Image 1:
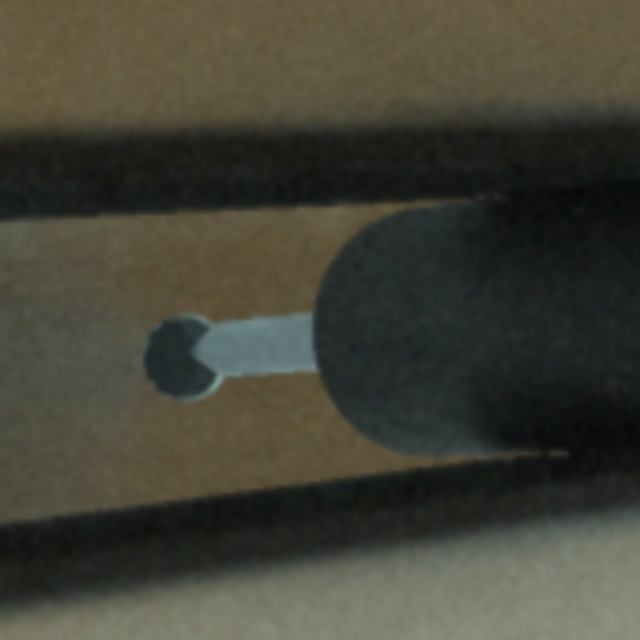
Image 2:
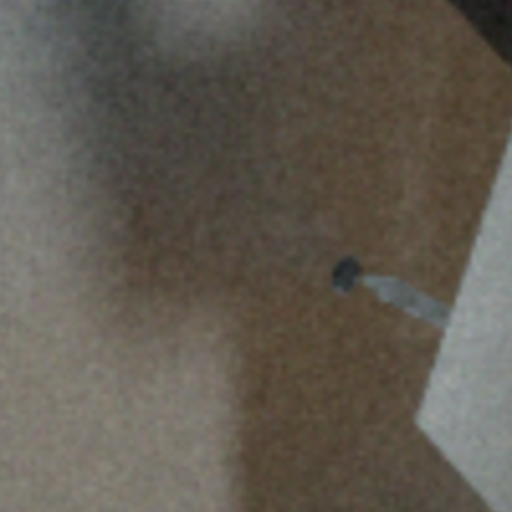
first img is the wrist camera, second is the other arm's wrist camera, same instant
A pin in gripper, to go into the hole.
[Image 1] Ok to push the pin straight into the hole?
Yes. It's lined up and straight, so slide it straight in.
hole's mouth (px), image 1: (185, 357)
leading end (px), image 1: (193, 351)
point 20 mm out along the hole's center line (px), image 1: (465, 332)
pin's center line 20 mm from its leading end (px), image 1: (473, 328)
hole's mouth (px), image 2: (347, 274)
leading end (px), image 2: (362, 275)
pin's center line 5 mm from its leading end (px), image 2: (405, 297)
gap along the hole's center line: 2 mm
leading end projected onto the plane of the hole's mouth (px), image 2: (349, 268)
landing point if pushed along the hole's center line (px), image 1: (173, 353)
